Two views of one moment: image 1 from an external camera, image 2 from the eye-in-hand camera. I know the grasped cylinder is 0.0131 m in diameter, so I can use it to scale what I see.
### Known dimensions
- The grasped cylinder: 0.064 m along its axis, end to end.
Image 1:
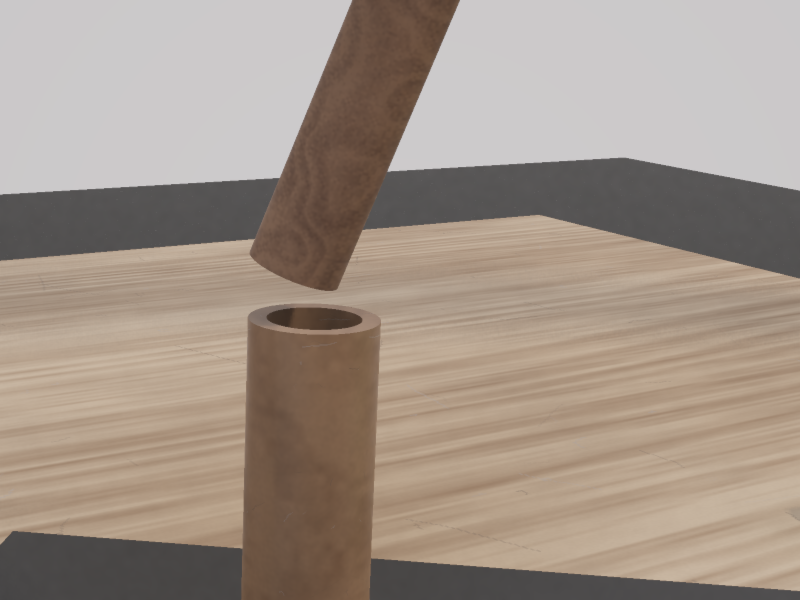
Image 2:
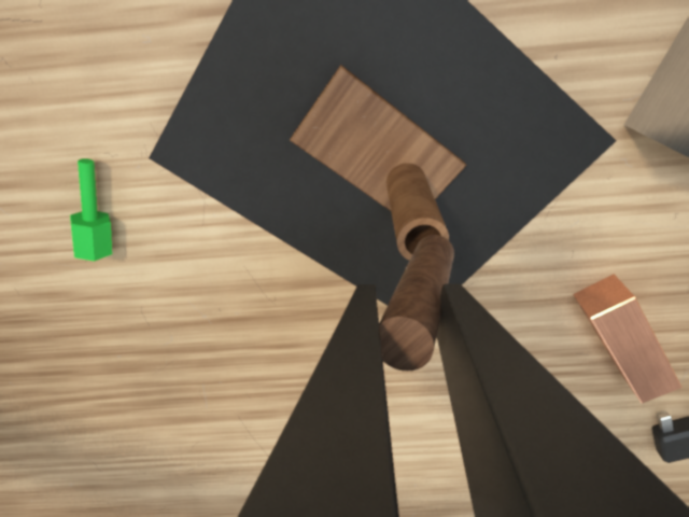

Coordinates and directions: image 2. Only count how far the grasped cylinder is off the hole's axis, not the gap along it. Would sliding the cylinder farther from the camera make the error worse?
Yes
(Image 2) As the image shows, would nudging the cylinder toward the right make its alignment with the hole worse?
Yes
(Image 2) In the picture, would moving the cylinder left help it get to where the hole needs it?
Yes
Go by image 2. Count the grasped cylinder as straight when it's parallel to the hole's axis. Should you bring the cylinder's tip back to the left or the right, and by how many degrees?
The left, 11°
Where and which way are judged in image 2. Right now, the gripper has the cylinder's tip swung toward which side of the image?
Right
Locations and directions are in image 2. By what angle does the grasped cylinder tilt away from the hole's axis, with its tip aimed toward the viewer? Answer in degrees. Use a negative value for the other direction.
-17
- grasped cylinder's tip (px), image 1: [293, 269]
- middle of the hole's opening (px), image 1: [314, 318]
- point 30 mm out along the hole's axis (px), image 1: [321, 101]
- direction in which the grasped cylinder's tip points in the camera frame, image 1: [-0.39, 0.89, 0.23]
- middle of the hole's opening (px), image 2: [423, 241]
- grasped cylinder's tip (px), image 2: [434, 253]
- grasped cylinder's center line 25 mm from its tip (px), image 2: [425, 278]
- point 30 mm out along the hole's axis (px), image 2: [437, 290]
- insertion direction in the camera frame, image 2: [0.01, -0.51, 0.86]
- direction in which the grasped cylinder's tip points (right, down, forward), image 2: [0.29, -0.30, 0.91]
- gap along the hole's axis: 7 mm
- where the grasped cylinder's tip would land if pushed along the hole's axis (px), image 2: [431, 242]
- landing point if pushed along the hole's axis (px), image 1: [292, 319]
